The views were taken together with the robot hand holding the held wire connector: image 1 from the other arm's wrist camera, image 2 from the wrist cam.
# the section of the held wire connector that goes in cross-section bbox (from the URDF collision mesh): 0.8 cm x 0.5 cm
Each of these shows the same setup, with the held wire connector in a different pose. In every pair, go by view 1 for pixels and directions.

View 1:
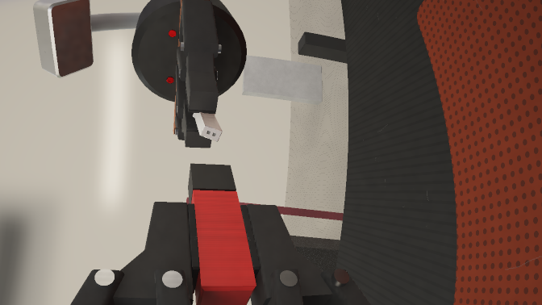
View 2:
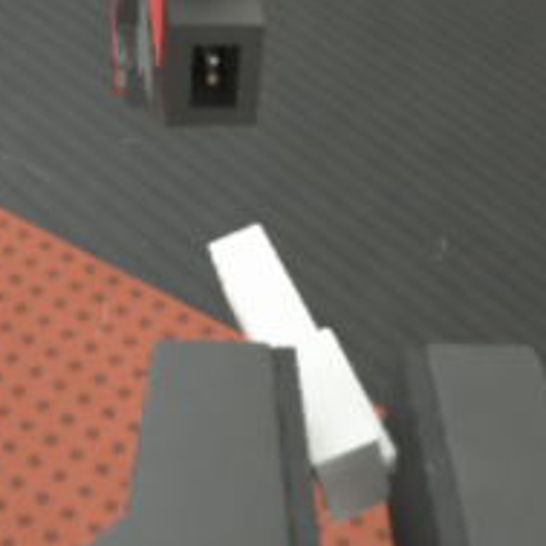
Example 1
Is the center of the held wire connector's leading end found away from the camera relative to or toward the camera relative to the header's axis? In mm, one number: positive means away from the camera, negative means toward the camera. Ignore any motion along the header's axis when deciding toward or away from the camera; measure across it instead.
1.0
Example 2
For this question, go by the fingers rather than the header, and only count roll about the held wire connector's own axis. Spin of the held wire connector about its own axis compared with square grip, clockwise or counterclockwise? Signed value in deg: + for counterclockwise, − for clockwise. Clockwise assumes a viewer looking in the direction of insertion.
18.2
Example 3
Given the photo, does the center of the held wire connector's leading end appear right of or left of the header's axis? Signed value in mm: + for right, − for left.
3.9
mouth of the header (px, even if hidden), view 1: x=208, y=176
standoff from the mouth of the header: 27.4 mm

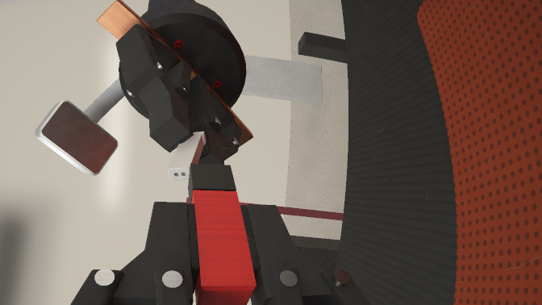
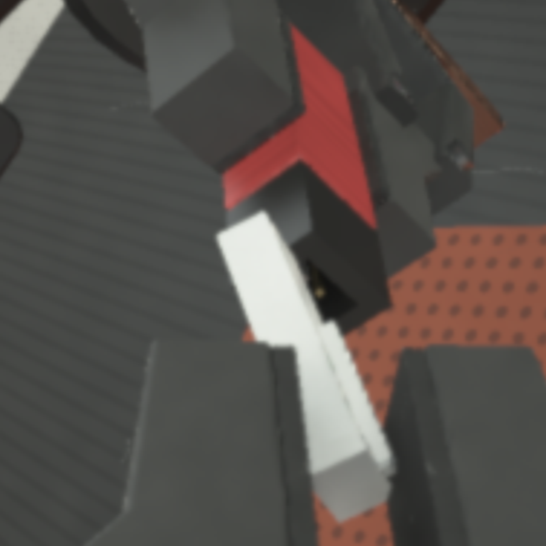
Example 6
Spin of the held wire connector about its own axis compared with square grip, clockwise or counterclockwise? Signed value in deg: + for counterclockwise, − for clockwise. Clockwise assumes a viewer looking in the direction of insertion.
27.9
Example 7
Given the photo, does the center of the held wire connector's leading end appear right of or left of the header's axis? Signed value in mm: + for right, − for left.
-9.8
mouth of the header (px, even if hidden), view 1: x=208, y=176
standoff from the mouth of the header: 1.3 mm

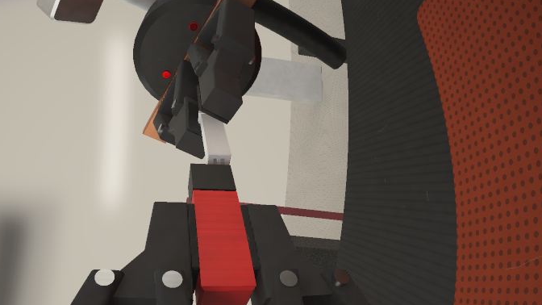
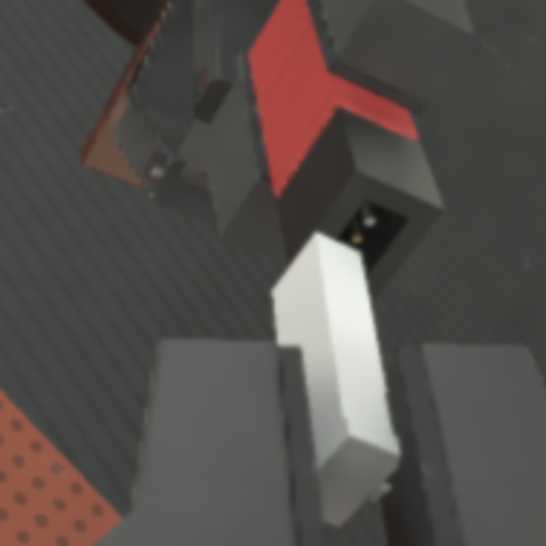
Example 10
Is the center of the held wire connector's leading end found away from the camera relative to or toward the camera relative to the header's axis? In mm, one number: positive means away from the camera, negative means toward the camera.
-3.3
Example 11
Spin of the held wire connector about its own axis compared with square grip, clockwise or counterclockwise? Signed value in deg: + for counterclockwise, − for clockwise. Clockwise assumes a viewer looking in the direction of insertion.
-26.1
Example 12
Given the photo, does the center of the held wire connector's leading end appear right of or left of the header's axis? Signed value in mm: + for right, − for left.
4.5
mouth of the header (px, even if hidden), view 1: x=208, y=176
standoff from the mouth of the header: 3.5 mm

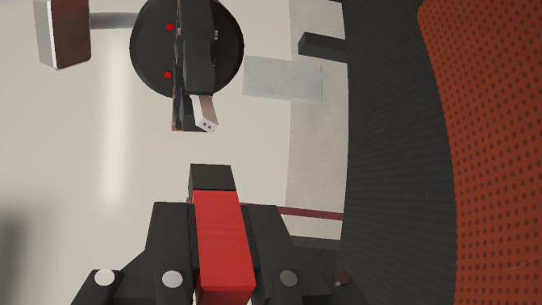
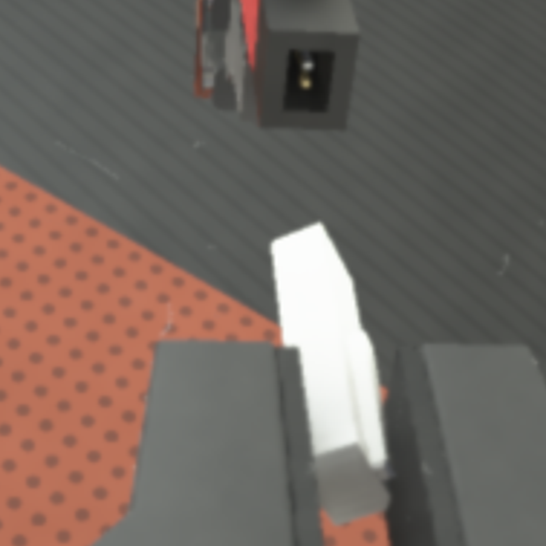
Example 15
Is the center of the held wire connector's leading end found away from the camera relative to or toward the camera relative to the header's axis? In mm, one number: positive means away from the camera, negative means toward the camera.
-1.9
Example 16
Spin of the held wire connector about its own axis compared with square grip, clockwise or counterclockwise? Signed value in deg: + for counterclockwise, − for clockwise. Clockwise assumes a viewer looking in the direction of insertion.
29.3
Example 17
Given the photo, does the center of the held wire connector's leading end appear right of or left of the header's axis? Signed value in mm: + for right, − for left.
2.9
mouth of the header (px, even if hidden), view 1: x=208, y=176
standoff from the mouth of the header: 29.4 mm

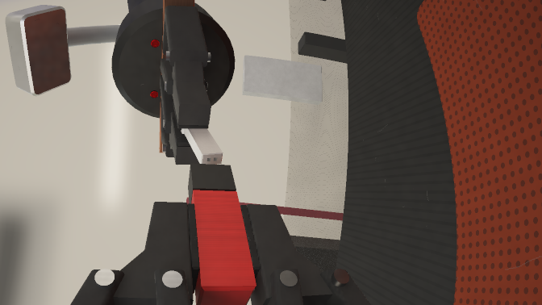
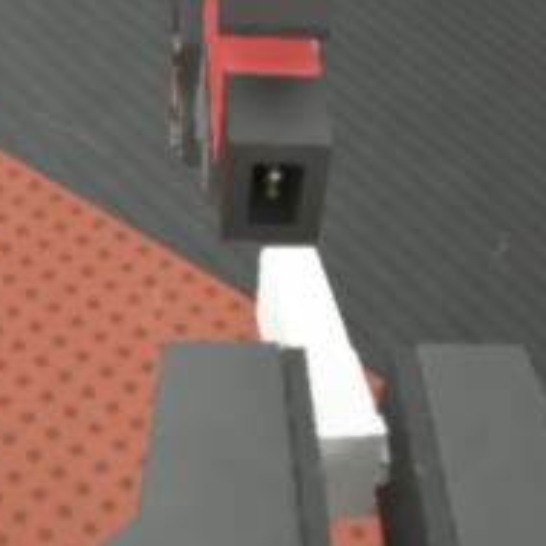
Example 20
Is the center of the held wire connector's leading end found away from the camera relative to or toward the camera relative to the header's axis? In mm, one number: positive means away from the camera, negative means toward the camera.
1.0
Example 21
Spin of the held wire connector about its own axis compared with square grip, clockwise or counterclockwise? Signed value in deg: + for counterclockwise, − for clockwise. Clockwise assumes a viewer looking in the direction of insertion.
0.4
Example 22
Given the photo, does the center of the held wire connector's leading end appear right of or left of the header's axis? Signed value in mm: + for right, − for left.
2.2
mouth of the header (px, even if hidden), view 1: x=208, y=176
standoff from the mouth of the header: 10.2 mm

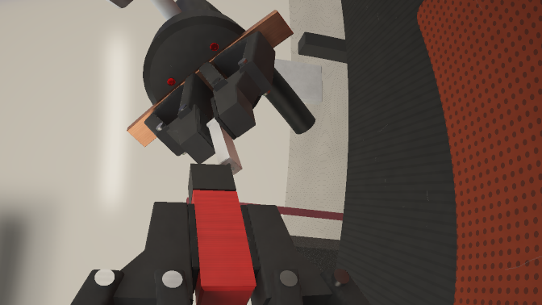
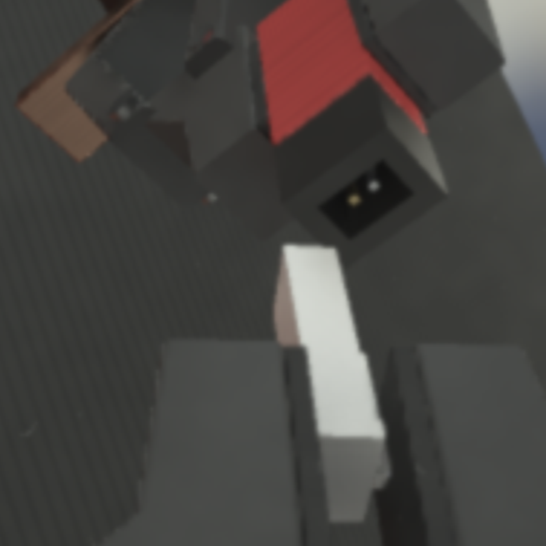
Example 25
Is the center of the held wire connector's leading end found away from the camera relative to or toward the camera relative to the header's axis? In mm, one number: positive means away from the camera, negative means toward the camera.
2.4
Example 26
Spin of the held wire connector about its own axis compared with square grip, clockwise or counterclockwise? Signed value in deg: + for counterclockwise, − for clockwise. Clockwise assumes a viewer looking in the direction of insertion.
-2.2
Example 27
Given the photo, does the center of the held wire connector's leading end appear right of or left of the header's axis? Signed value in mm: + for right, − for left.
8.3
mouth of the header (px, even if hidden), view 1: x=208, y=176
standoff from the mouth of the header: 5.6 mm
